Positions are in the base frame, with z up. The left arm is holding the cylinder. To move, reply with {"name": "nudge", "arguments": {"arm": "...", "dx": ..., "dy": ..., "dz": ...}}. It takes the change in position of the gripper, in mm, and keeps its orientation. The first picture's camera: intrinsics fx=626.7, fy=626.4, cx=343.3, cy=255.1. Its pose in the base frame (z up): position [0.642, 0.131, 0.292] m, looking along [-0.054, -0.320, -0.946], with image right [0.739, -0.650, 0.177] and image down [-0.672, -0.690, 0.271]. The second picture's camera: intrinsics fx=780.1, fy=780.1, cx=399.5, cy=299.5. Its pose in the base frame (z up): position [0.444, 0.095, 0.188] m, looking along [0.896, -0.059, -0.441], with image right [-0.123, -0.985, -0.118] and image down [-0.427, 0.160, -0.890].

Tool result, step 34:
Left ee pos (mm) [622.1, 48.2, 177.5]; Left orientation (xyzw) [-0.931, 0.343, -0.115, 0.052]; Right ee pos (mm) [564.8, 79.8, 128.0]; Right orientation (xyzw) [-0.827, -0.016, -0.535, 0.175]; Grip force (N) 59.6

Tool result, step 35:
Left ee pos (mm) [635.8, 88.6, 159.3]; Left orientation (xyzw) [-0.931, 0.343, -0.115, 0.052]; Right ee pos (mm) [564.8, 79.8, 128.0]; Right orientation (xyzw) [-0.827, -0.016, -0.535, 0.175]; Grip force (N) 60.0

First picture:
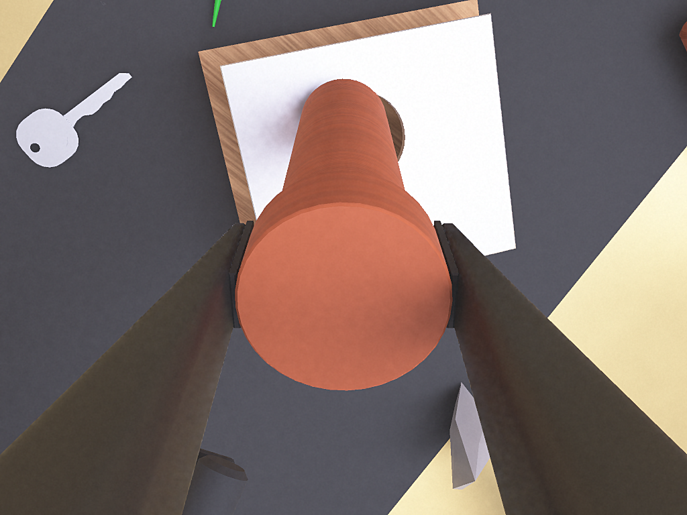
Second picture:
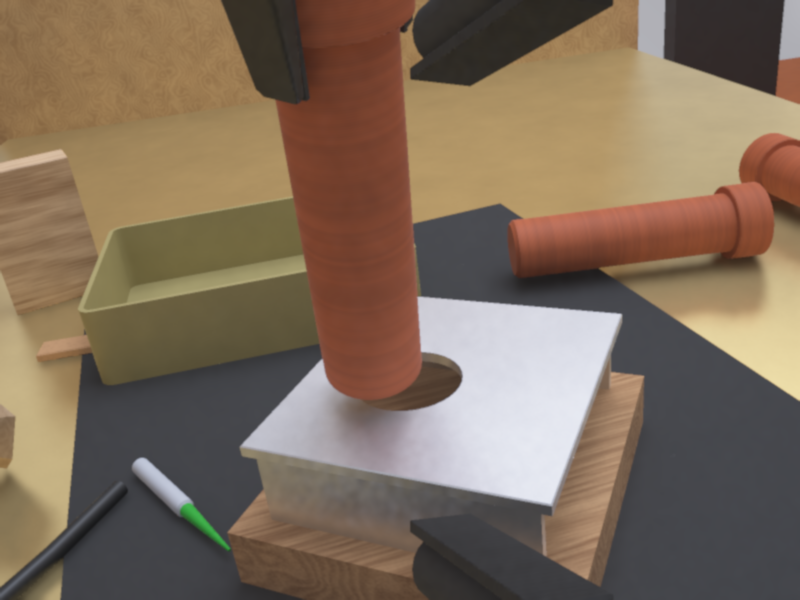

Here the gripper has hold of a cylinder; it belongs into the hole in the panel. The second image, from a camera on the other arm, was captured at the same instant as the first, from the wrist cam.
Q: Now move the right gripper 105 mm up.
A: {"name": "nudge", "arguments": {"arm": "right", "dx": 0.0, "dy": 0.0, "dz": 105.0}}
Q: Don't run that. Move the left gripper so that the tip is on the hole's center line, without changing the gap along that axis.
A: {"name": "nudge", "arguments": {"arm": "left", "dx": 0.9, "dy": -10.8, "dz": 0.0}}
